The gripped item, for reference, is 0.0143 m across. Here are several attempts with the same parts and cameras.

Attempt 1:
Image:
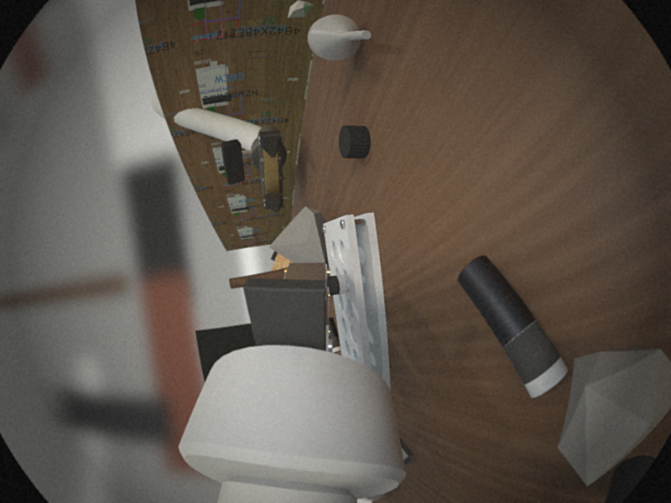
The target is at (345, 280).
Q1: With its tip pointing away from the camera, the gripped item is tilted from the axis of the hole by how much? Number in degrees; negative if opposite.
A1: +1

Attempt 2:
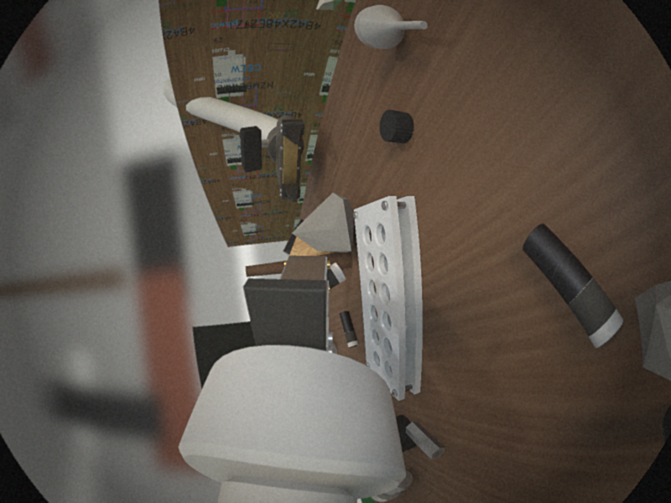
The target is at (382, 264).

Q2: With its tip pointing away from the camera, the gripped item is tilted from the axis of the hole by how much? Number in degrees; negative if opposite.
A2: -14

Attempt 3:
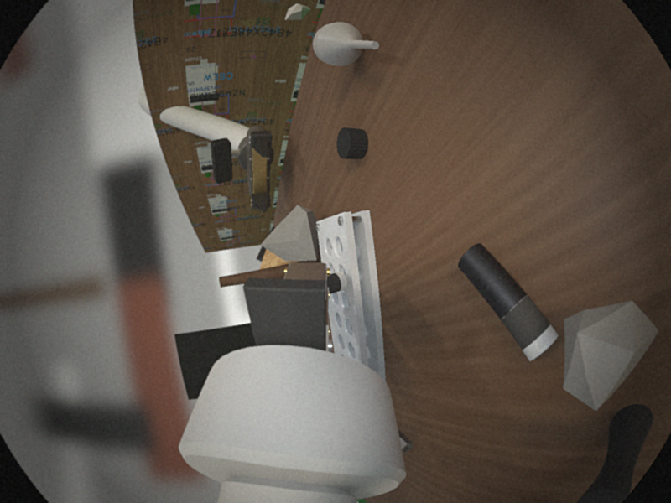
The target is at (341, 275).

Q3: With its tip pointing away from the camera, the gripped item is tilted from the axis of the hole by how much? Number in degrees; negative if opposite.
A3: +9

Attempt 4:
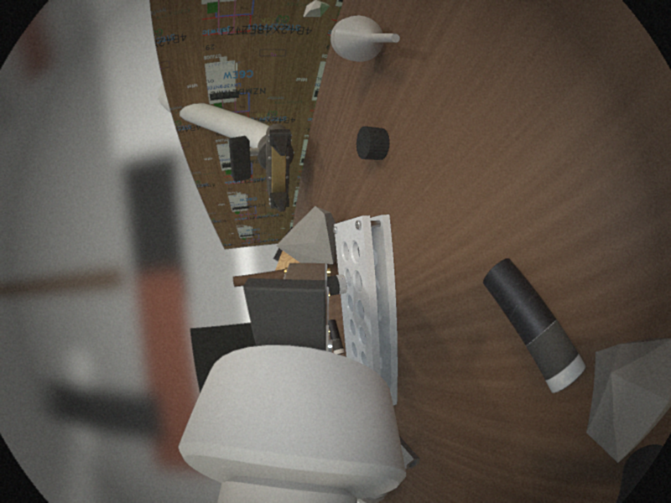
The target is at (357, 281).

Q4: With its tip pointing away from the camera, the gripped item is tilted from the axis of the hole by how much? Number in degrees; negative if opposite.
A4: 0

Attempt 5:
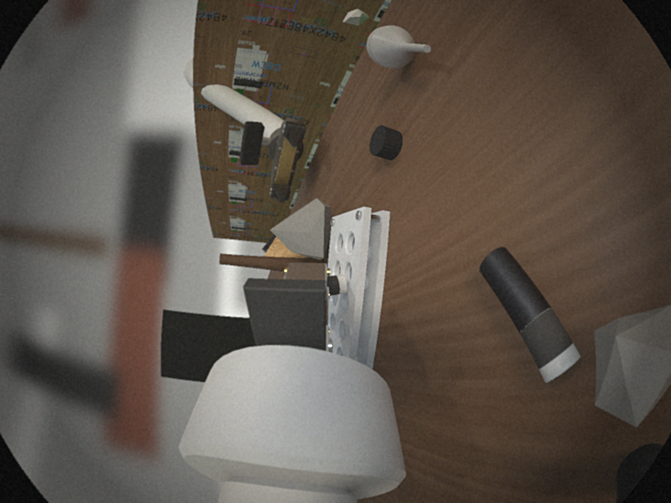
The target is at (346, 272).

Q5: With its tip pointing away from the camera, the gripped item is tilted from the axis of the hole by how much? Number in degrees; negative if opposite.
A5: -4
